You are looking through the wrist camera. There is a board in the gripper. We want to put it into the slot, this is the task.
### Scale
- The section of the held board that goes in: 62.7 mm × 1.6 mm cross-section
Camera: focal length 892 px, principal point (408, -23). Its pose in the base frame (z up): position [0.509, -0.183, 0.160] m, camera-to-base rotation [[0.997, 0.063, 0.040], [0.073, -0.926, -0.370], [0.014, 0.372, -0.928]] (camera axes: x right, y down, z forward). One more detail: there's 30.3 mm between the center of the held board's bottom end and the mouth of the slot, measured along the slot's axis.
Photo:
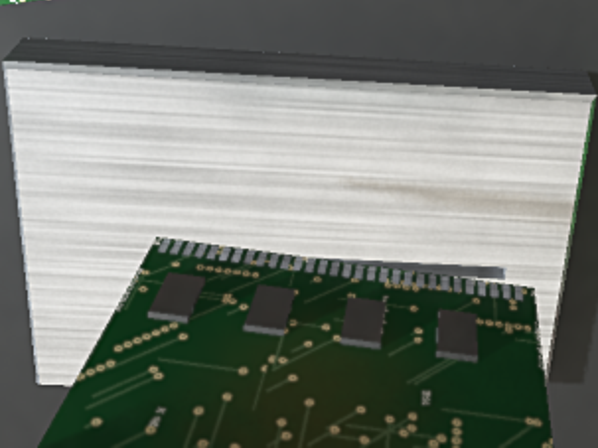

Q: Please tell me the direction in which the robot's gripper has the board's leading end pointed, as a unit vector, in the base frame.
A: [0.08, -0.07, -0.99]
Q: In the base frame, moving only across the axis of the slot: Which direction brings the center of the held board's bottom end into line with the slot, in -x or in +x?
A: +x
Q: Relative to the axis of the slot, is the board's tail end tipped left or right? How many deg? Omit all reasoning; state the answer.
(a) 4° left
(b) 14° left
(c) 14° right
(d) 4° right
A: a
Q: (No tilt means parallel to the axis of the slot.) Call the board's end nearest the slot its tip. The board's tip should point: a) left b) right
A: a
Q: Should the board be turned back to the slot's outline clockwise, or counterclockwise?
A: counterclockwise
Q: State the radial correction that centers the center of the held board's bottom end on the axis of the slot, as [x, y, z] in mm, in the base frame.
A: [1.0, -25.4, 0.0]
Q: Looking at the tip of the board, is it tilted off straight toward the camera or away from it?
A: Away
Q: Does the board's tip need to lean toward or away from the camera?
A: It needs to lean toward the camera.
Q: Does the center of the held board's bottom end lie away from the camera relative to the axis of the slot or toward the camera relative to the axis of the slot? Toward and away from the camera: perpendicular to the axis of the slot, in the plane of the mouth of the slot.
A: toward
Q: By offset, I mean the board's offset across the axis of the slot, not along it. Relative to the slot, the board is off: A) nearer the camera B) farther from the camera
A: A
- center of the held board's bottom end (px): (344, 265)
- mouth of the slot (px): (351, 266)
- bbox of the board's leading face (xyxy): [163, 237, 527, 294]
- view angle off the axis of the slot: 40°
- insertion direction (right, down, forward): [-0.01, -0.37, 0.93]
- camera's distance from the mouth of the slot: 19.4 cm
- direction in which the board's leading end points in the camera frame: [0.06, -0.30, 0.95]
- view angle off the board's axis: 36°
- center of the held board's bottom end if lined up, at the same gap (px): (343, 382)
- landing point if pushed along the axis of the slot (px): (352, 161)
